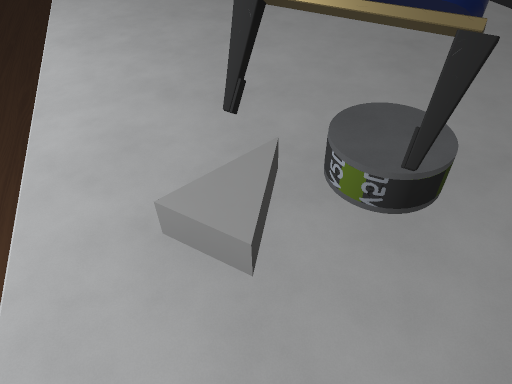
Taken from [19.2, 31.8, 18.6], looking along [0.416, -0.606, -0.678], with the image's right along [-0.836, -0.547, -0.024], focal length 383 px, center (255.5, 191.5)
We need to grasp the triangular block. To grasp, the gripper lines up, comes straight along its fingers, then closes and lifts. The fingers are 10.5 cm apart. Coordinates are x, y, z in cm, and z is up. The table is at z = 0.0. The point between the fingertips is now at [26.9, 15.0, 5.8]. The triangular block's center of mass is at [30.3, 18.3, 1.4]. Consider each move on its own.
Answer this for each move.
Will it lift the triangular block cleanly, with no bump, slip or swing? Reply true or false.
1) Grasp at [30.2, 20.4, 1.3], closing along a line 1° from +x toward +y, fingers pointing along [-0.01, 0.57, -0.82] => true
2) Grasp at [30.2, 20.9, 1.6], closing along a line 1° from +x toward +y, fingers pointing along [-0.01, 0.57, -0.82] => true
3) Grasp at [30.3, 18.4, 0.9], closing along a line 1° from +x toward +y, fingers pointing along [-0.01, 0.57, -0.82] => true
